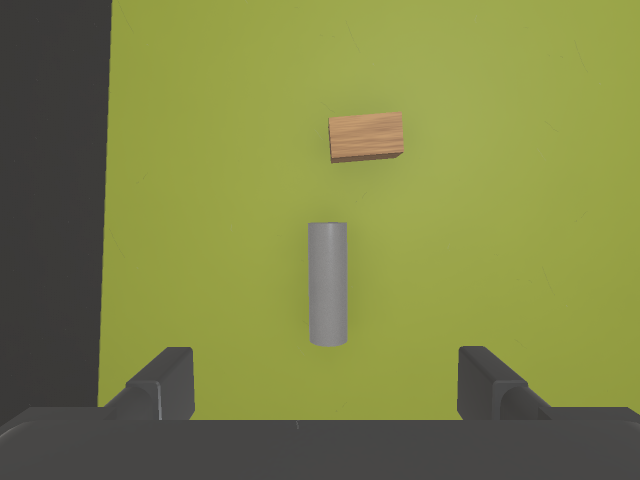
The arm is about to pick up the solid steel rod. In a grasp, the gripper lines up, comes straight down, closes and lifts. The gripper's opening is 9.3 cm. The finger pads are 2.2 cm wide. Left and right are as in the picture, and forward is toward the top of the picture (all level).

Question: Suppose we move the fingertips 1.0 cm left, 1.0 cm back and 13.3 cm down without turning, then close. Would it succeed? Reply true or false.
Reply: false

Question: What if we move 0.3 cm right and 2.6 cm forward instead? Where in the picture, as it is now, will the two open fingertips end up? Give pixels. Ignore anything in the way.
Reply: [201, 309] and [469, 308]

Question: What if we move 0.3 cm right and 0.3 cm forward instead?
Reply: [201, 372] and [465, 371]
